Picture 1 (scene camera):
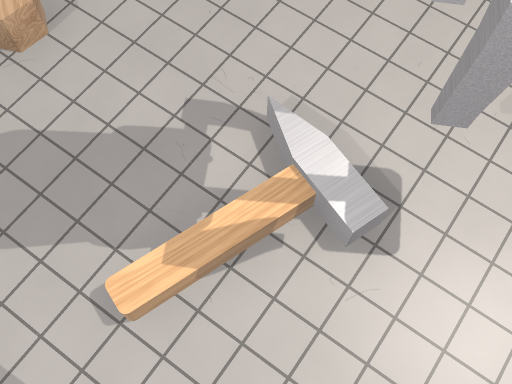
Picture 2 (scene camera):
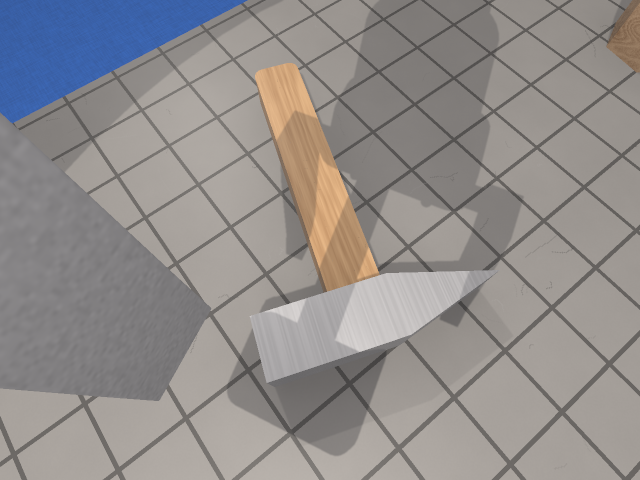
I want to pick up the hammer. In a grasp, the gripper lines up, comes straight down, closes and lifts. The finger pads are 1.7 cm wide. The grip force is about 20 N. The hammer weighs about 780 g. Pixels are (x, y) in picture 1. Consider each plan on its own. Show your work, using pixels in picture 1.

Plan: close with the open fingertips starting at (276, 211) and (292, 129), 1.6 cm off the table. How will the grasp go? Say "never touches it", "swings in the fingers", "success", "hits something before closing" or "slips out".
Way in: a finger hits the hammer at (283, 106).
Answer: hits something before closing

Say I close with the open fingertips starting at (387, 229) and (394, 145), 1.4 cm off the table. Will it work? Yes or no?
Way in: clear.
The fingers overlap it by 1.8 cm from their tips.
They only catch its edge, so the first finger pushes it aside.
Answer: No
